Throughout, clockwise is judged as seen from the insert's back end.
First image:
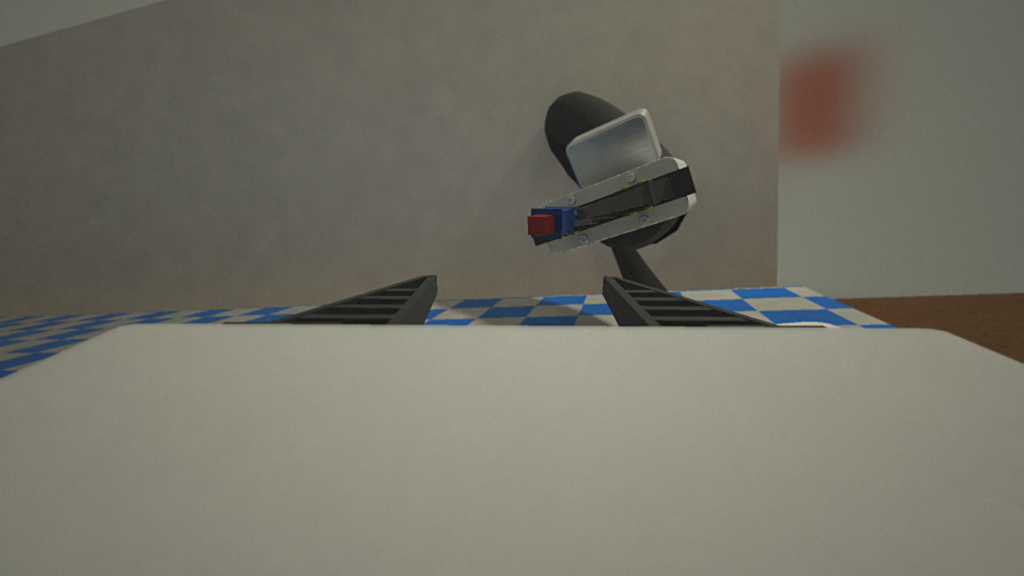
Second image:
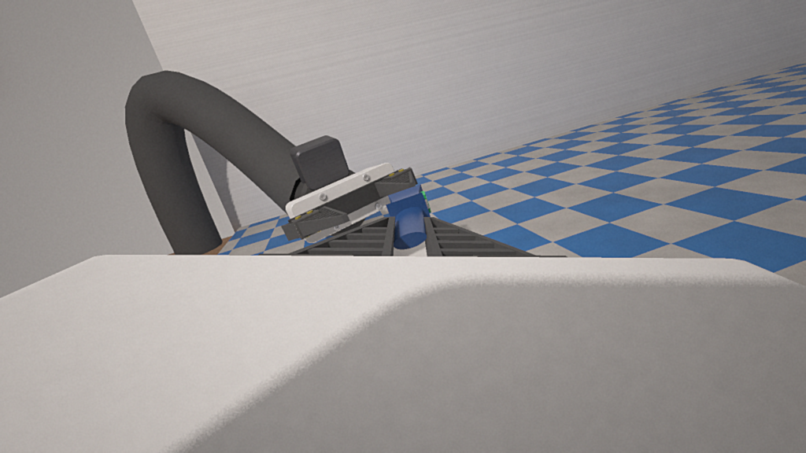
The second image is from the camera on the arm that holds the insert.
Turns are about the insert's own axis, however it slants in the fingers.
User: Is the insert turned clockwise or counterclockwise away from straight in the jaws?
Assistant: Counterclockwise
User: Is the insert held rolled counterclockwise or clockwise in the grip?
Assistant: Counterclockwise
